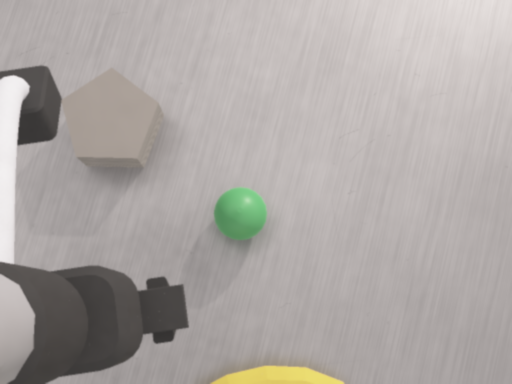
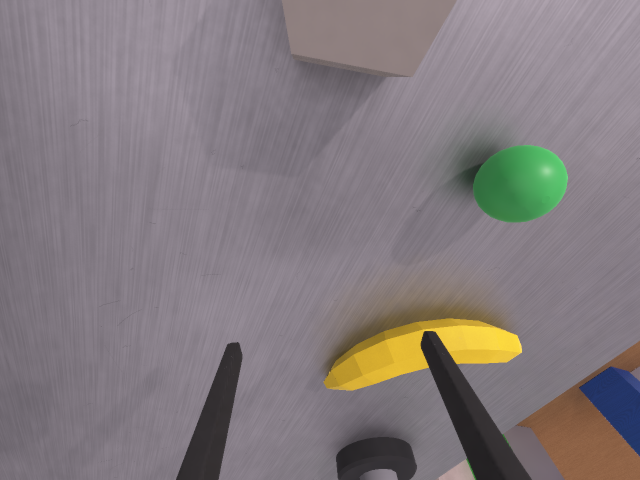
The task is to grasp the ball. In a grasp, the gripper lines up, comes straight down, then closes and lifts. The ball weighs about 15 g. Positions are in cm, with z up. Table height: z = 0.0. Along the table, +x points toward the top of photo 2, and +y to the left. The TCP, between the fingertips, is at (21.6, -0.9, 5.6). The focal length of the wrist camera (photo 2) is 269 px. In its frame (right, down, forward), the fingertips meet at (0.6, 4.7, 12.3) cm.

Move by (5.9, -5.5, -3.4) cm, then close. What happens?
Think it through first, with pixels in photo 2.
Open fingertips: (358, 194) and (534, 188)
Their height above the table: 2.2 cm
Way in: a finger hits the ball at (556, 199).
Answer: A finger hits the ball on the way in.

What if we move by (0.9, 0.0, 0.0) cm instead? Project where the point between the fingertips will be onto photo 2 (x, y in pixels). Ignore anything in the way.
(333, 330)

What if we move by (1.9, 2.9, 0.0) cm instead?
(263, 316)

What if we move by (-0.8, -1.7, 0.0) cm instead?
(368, 352)

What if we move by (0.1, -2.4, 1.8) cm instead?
(395, 375)
